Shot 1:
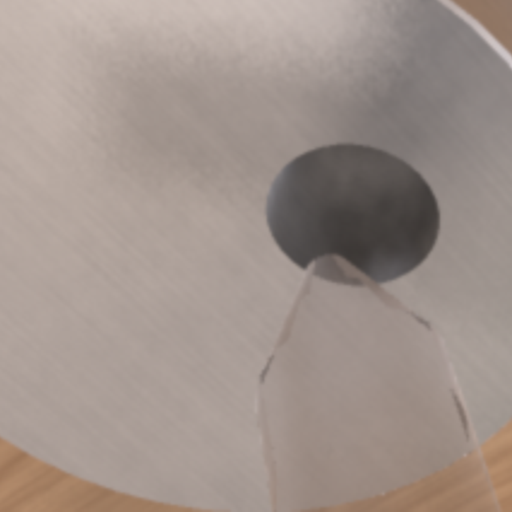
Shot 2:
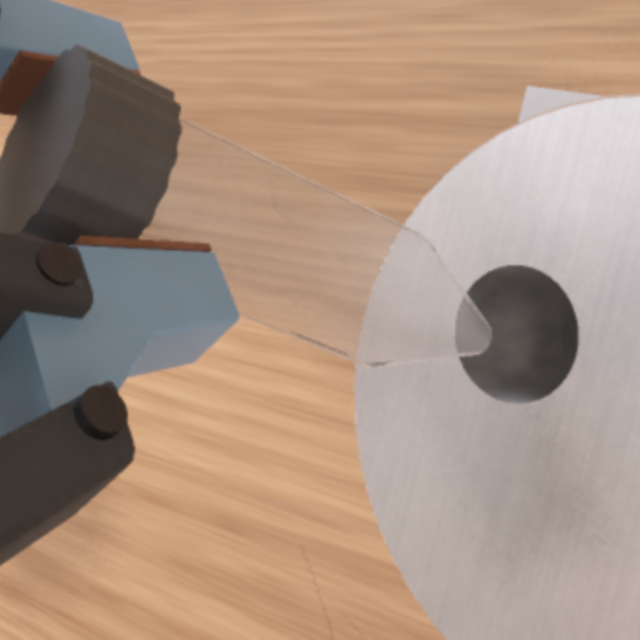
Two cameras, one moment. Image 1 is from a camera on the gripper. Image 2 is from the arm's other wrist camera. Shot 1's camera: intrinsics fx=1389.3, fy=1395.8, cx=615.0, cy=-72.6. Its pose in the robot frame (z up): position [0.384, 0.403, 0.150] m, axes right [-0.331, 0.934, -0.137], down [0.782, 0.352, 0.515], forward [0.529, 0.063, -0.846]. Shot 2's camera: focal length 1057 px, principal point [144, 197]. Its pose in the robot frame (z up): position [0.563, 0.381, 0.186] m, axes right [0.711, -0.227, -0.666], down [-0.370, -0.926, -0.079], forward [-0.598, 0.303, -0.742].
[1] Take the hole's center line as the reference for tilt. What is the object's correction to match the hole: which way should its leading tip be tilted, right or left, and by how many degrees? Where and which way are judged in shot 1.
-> Right, 19 degrees
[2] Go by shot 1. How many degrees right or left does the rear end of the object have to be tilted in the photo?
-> 19° left.
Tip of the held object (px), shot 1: [327, 272]
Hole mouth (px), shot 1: [353, 216]
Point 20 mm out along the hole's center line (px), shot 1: [319, 339]
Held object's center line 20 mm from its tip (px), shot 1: [360, 406]
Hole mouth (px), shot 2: [513, 333]
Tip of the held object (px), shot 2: [478, 338]
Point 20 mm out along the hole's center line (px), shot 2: [428, 328]
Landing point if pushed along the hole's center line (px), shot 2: [518, 340]
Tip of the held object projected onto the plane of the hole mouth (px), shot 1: [343, 216]
